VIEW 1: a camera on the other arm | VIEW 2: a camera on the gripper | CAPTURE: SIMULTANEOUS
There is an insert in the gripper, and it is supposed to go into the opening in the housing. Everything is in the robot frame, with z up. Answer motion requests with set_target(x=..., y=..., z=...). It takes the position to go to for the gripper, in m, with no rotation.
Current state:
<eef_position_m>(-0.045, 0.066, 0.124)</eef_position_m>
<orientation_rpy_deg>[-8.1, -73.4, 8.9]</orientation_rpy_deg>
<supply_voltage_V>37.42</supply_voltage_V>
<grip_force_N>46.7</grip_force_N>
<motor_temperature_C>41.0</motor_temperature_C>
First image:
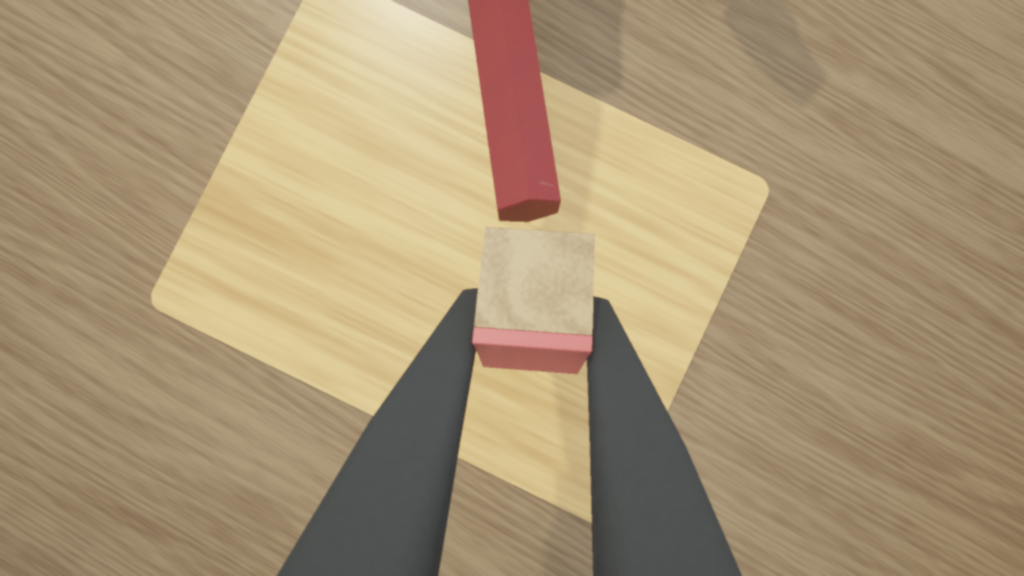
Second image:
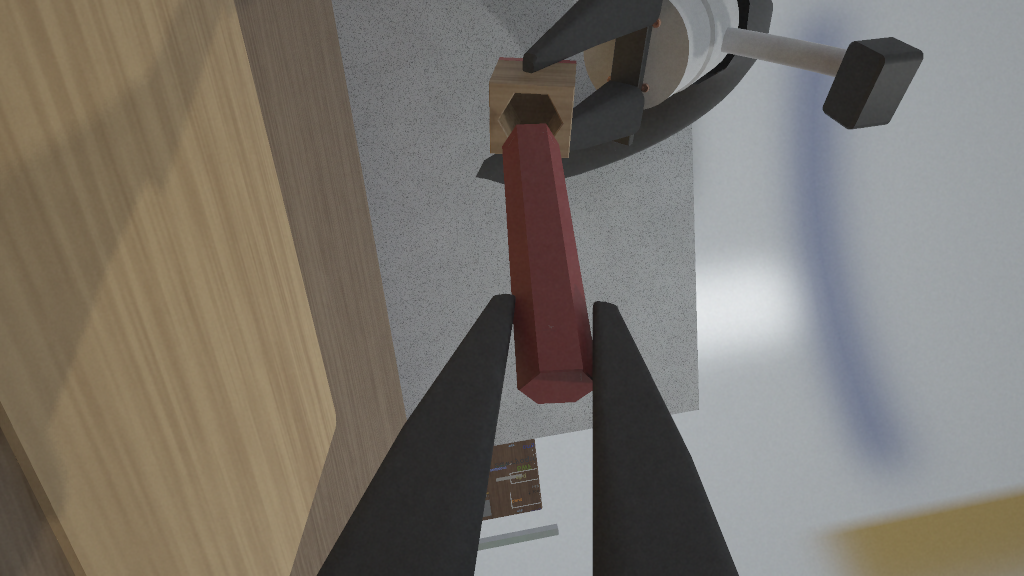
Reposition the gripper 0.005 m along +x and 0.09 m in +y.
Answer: set_target(x=-0.040, y=0.156, z=0.124)
